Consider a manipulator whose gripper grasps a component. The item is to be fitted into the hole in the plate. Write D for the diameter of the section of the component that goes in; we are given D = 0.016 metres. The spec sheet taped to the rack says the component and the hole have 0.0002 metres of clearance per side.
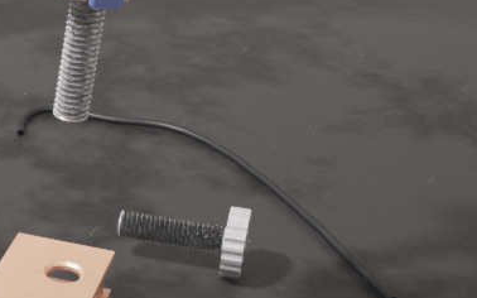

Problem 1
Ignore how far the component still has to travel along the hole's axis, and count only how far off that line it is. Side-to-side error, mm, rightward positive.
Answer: -3 mm

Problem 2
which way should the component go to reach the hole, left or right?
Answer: right

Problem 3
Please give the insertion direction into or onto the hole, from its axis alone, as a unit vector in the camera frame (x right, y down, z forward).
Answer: [-0.02, 0.85, 0.52]

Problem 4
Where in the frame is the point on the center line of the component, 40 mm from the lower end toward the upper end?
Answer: (83, 29)

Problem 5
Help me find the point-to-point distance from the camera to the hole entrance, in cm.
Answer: 58.4 cm

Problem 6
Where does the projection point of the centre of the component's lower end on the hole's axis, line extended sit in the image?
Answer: (76, 116)

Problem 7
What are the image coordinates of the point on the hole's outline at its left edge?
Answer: (46, 270)

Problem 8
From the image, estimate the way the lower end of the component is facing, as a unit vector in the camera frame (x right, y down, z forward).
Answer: [-0.10, 0.87, 0.49]

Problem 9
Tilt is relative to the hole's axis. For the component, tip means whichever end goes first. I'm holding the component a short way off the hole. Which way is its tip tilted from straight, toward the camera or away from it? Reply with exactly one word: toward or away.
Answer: toward

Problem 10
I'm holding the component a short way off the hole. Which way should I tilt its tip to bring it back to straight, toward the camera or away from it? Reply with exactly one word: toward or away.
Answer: away

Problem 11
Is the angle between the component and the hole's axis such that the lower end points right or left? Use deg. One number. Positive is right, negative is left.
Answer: -4.4

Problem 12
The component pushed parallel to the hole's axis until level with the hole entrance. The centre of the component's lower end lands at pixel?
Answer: (58, 270)

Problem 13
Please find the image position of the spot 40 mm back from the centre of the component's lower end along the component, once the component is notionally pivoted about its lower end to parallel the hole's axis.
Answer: (76, 30)

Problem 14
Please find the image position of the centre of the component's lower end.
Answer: (70, 115)

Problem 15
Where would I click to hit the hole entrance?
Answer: (63, 272)

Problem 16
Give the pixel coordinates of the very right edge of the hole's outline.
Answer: (81, 273)

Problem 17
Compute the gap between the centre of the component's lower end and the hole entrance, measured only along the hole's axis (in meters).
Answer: 0.081 m
